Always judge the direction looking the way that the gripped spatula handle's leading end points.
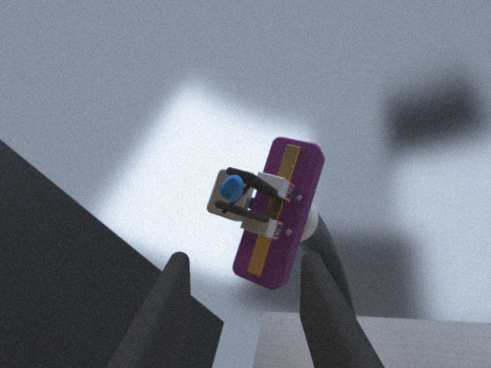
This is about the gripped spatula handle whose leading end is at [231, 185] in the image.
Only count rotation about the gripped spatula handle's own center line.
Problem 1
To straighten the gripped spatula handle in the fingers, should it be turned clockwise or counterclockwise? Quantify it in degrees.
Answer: clockwise, 26°
